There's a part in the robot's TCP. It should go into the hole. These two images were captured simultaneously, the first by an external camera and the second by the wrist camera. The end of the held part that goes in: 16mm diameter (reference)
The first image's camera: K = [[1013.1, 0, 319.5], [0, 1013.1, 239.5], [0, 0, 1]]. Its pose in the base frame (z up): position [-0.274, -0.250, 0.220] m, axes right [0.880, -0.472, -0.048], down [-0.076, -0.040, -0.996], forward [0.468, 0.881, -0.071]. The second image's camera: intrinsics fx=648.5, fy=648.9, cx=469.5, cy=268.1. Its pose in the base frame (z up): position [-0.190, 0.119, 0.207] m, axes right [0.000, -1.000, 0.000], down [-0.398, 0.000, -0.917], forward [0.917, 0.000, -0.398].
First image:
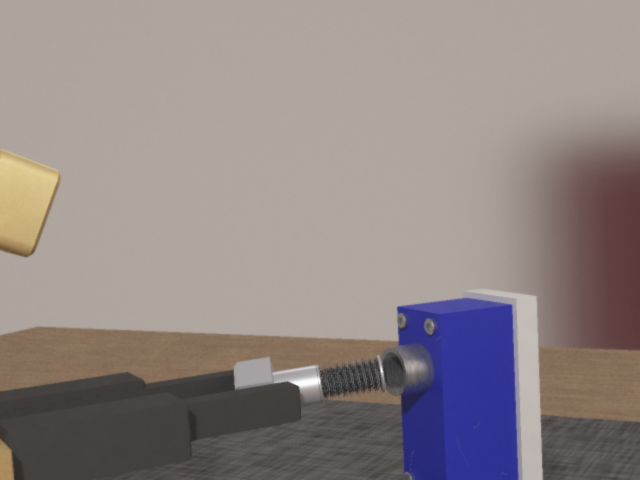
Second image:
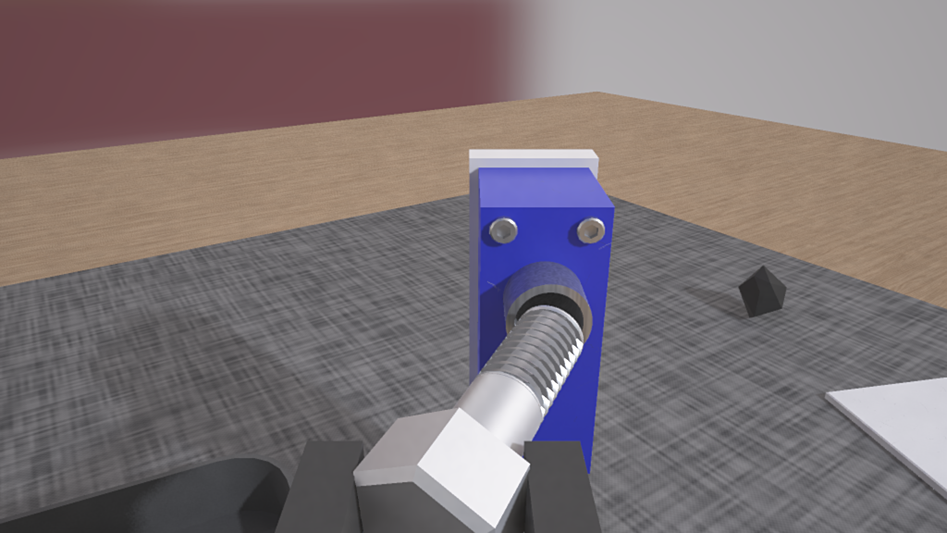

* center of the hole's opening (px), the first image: (392,371)
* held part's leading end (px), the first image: (382,373)
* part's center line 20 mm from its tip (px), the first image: (334,381)
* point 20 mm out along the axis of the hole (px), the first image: (350,378)
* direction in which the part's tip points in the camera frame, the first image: [0.99, -0.16, 0.02]
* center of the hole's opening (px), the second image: (549,323)
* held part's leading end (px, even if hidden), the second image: (551,333)
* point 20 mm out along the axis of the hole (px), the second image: (559,370)
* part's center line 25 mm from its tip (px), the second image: (507,401)
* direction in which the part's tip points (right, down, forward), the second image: [0.45, -0.46, 0.77]
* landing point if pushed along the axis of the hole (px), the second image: (549,323)
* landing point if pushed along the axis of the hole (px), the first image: (392,371)

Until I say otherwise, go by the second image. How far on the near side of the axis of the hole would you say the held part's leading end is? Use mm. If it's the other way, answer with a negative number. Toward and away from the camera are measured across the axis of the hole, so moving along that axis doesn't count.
0.0

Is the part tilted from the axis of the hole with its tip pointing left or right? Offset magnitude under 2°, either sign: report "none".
right

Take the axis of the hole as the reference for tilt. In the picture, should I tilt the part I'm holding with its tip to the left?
Yes
